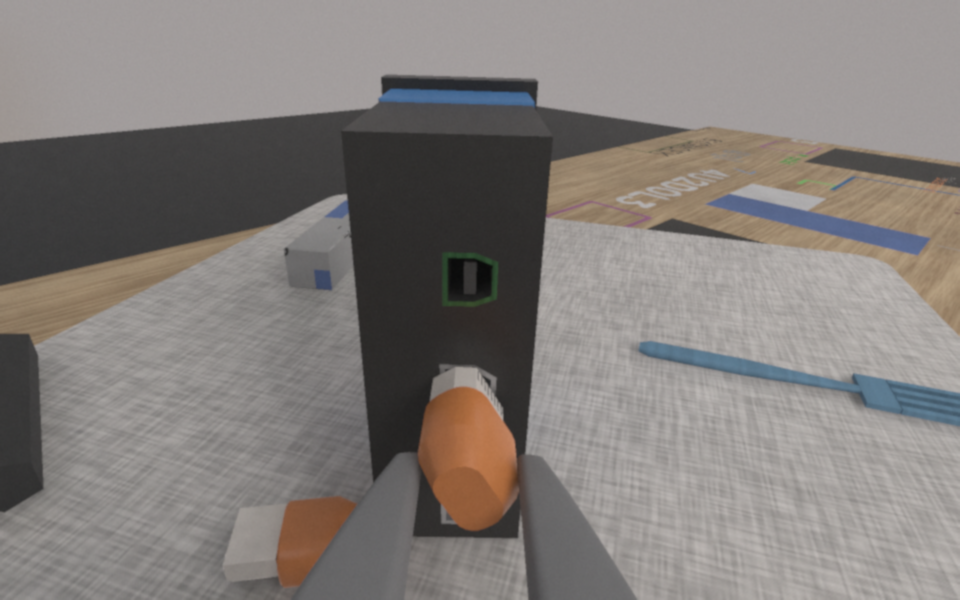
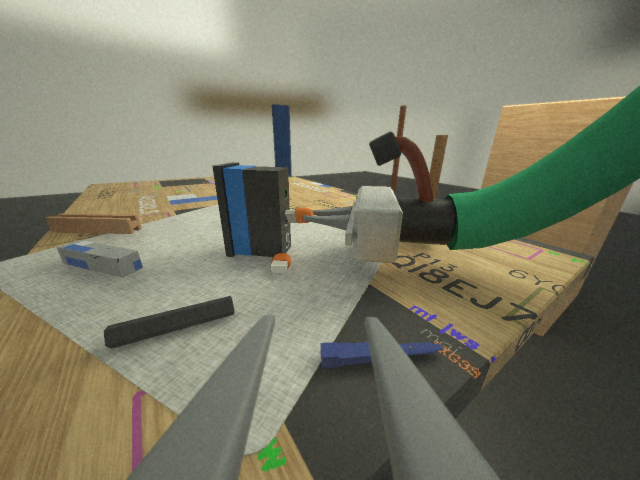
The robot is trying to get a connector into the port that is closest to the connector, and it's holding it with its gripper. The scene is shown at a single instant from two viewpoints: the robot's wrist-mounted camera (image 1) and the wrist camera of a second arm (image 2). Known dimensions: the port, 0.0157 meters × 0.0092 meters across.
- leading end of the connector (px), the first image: (471, 396)
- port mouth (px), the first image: (467, 401)
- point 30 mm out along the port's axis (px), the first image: (463, 522)
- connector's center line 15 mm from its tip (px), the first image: (470, 442)
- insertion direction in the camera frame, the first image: [0.00, -0.46, 0.89]
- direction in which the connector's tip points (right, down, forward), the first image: [0.00, -0.37, 0.93]
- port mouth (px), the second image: (286, 217)
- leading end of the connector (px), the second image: (287, 215)
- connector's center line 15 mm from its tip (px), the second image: (300, 215)
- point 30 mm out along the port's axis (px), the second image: (312, 219)
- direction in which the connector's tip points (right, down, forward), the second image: [-0.98, 0.01, 0.18]
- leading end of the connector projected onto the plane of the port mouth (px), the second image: (286, 215)
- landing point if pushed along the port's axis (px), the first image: (471, 394)

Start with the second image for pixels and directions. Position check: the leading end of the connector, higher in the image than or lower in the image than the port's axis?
higher

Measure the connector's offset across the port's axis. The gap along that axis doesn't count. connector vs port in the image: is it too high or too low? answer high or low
high

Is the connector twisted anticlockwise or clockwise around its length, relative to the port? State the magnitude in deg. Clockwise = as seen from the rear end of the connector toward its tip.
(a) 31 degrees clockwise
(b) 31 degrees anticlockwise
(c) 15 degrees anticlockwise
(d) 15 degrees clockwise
b

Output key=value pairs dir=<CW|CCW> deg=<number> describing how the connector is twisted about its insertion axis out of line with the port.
dir=CCW deg=31

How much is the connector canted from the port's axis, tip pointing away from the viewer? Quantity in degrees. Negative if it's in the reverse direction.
2

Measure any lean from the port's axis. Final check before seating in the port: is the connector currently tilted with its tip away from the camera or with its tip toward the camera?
It is tilted with its tip 2° away from the camera.

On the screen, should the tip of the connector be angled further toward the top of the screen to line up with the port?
Yes

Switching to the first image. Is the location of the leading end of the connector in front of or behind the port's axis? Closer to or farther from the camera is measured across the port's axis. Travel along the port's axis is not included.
in front
